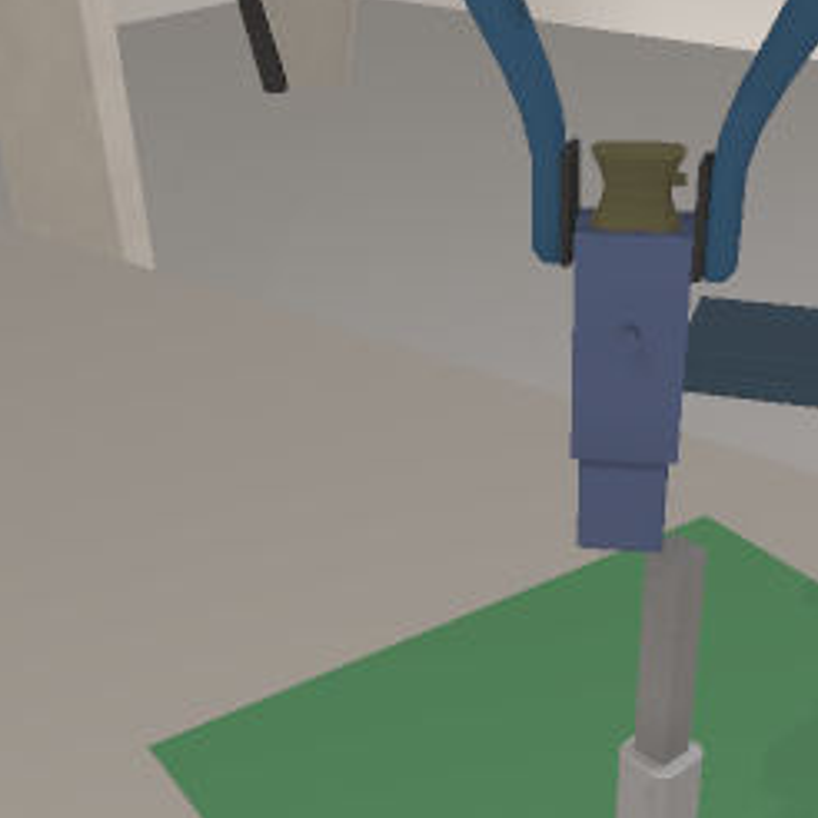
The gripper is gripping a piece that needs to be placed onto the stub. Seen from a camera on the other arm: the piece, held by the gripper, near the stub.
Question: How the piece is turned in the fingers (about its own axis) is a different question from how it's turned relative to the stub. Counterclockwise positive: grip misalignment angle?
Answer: +10°
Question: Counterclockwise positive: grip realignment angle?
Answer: -10°
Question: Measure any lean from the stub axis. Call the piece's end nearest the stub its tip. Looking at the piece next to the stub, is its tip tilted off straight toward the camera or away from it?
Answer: Its tip is tilted off away from the camera.
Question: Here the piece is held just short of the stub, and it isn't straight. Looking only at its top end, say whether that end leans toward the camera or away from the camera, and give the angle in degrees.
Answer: Toward the camera, 4°
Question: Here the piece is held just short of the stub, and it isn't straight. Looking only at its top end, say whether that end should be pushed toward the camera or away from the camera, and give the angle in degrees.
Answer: Away from the camera, 4°
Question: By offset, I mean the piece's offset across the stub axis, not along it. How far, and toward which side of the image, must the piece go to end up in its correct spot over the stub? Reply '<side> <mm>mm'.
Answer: right 11.1mm
